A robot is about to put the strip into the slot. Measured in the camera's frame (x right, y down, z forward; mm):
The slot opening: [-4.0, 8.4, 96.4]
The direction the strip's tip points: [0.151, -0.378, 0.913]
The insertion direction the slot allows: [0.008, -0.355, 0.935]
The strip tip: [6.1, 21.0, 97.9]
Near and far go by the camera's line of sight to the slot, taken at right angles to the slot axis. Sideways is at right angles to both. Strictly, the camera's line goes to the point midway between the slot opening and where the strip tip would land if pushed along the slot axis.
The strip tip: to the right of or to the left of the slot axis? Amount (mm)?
Right, 10.0 mm
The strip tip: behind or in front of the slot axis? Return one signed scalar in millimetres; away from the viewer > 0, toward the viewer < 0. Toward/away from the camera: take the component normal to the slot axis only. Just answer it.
12.4
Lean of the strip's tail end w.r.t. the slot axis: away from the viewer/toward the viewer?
Away
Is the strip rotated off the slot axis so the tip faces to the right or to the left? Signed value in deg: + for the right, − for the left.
8
